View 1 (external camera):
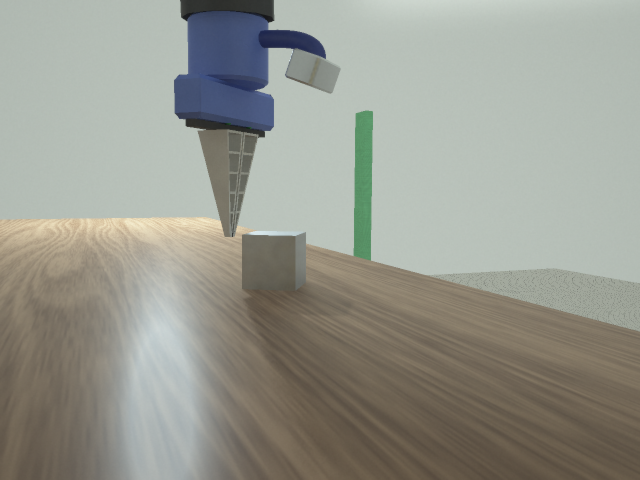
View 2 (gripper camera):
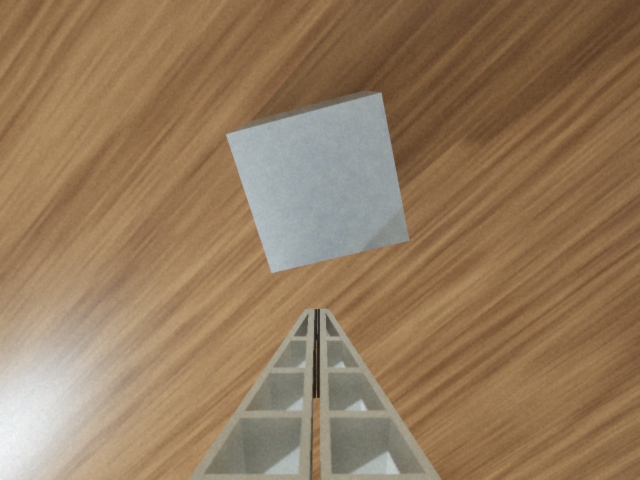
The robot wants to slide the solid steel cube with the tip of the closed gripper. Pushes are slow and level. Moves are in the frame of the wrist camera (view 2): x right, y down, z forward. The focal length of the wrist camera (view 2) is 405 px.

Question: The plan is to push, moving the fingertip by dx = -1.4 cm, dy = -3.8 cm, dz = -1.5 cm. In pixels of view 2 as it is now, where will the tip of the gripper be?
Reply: [271, 200]

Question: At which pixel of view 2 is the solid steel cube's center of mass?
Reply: [321, 174]

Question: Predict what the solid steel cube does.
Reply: It slides, and turns clockwise by about 35° (seen from above).

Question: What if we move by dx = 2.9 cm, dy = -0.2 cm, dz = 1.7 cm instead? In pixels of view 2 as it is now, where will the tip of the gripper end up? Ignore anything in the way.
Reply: [391, 303]

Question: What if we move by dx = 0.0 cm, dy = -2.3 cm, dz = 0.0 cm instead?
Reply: [317, 249]

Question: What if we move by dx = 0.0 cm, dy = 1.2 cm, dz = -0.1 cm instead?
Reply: [317, 352]

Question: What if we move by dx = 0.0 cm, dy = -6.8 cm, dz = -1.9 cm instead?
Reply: [316, 98]

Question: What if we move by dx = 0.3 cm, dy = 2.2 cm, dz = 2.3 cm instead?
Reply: [324, 360]

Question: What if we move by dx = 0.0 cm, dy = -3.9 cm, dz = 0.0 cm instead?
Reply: [317, 202]
